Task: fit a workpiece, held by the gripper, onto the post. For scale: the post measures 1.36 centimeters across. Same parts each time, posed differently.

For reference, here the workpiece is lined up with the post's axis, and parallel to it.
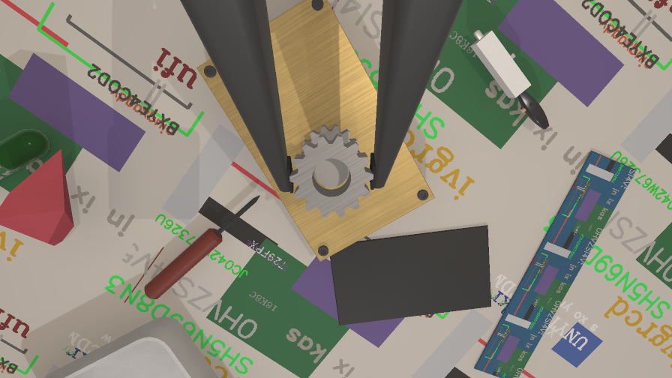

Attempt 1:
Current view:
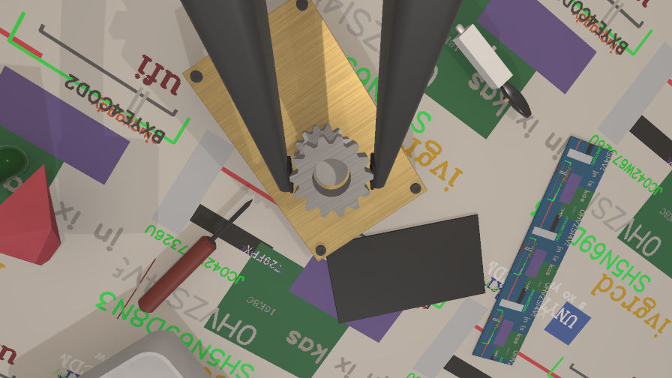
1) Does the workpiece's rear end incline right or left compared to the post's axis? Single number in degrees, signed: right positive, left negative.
-4
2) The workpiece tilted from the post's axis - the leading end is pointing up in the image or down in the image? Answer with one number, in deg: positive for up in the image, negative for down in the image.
0
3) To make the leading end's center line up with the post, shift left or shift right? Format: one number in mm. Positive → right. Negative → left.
0.3

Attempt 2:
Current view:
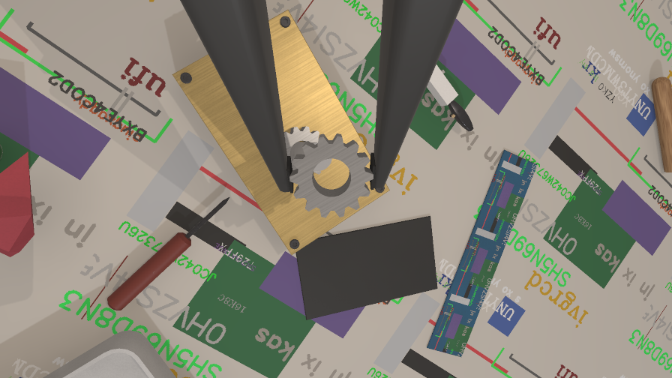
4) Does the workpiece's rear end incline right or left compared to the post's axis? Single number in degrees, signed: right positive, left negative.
-13
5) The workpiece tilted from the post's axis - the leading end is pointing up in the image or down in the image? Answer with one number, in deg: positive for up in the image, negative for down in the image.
5
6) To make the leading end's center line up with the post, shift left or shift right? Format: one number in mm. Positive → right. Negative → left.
0.3

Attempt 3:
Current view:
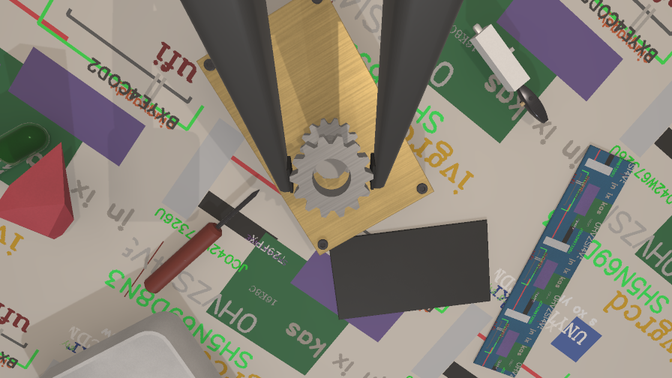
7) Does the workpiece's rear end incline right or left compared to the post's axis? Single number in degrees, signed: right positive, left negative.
0
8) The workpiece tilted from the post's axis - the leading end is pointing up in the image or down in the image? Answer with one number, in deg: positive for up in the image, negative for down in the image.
0
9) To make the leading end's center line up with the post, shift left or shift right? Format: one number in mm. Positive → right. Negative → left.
-0.3

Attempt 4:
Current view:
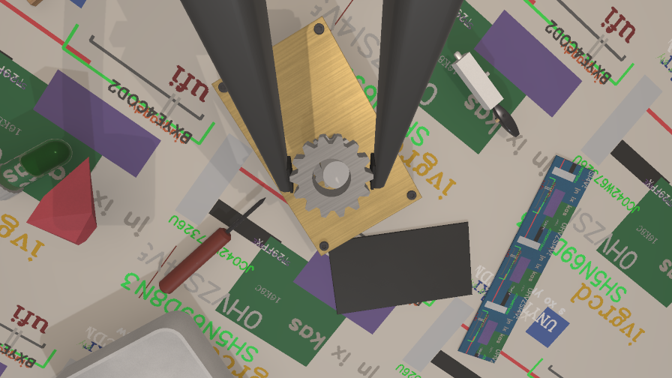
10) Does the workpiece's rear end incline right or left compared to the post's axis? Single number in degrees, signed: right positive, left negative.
-3
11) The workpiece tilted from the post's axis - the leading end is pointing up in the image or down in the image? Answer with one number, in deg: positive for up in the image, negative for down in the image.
1
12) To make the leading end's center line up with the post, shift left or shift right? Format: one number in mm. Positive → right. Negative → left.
4.3

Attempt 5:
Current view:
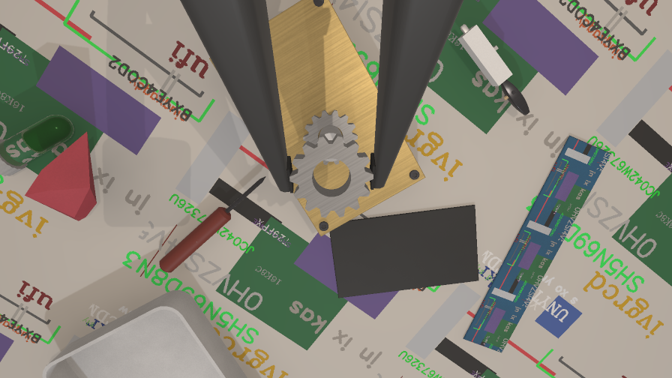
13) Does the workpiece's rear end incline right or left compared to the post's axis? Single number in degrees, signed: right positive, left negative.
0
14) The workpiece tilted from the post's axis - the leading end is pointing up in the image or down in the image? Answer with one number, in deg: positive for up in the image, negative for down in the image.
0
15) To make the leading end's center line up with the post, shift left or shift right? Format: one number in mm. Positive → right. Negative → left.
0.0

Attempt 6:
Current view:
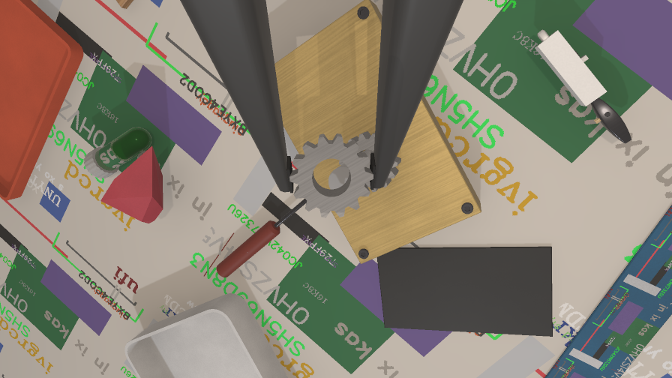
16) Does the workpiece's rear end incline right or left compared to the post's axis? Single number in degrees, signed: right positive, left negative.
18
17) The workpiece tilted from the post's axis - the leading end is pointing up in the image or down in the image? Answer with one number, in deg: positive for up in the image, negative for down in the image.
-2
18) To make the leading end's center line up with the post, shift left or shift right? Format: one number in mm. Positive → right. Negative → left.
3.3

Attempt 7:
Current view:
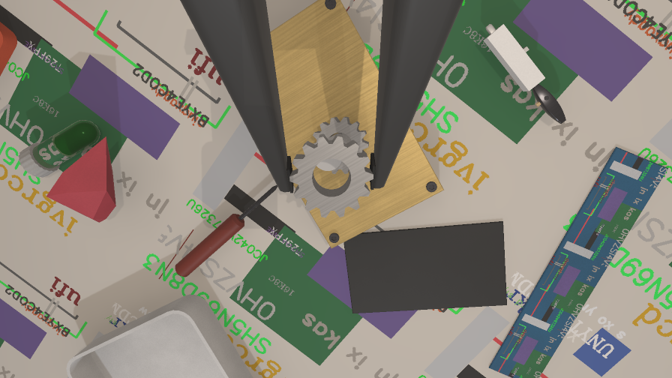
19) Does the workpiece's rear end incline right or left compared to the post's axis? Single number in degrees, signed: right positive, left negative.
8
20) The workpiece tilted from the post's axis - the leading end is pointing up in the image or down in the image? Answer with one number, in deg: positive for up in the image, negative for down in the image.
1
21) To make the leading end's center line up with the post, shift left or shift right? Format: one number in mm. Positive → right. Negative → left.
-3.5
